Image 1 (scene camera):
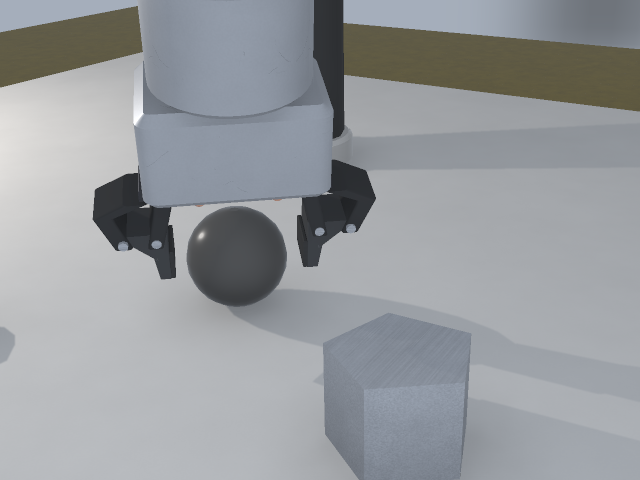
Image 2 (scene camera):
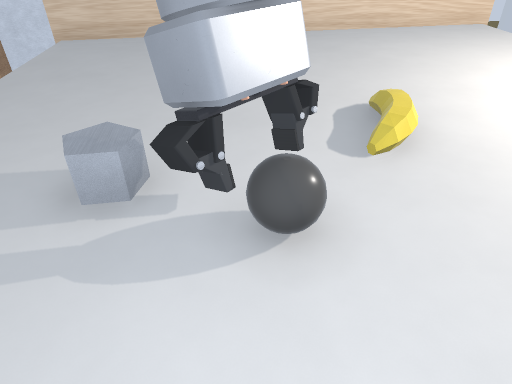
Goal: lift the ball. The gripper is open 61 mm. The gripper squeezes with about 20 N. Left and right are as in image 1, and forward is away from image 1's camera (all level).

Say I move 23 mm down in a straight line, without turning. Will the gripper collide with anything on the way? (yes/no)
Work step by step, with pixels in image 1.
Path of the gripper's tip: (238, 258) to (240, 299)
Height above the table: 36 mm to 13 mm
Nothing is in the way.
Answer: no
